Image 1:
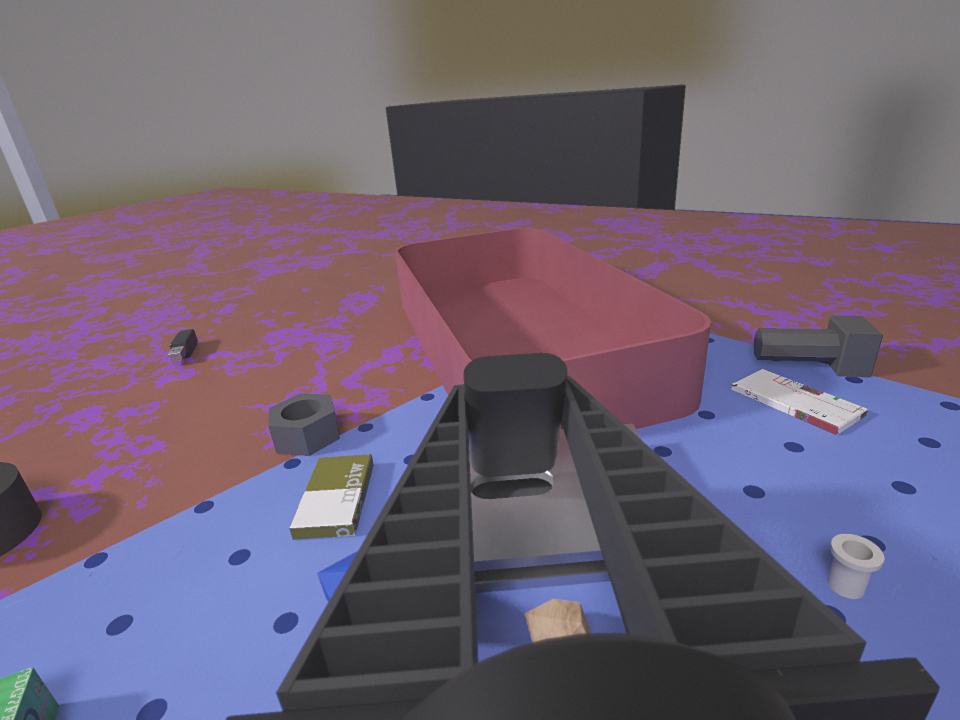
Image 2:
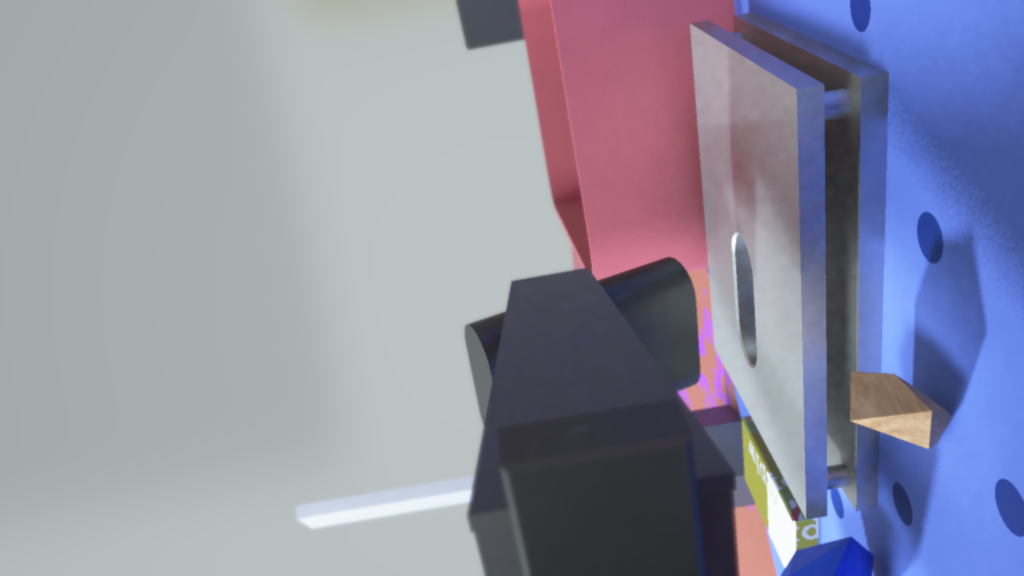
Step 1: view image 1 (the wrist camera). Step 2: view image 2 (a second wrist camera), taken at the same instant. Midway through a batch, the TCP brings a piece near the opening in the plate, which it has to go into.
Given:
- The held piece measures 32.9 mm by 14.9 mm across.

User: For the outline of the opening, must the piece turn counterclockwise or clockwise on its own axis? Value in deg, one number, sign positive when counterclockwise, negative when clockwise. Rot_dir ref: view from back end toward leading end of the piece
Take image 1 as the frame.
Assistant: 0
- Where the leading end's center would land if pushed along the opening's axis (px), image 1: (515, 492)
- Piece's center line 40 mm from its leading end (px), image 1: (514, 390)
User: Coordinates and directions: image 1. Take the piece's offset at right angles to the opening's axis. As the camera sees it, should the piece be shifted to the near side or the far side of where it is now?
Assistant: the far side
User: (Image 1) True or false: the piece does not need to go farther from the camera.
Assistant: False
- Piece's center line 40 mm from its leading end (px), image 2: (523, 379)
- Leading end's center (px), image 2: (679, 322)
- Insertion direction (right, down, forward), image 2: [0.98, -0.17, -0.03]
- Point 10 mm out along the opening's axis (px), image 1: (510, 463)
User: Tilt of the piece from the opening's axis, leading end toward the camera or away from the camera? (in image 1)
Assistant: Away
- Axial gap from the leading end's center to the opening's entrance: 16.8 mm
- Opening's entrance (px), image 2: (744, 301)
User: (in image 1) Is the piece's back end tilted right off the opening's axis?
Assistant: Yes
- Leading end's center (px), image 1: (513, 458)
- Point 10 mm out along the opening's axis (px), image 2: (702, 308)
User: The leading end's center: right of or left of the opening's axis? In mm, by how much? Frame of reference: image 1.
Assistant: Right, 1.1 mm
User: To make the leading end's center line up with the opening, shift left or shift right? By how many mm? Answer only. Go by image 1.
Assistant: Left, 1.1 mm
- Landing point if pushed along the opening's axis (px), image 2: (751, 309)
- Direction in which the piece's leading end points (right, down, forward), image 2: [0.91, -0.30, 0.29]
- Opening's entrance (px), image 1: (511, 483)
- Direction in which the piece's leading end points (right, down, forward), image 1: [0.03, 0.68, 0.73]
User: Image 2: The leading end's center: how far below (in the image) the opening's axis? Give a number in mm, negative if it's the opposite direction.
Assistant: +2.3
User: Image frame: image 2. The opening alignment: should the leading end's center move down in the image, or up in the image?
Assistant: Up
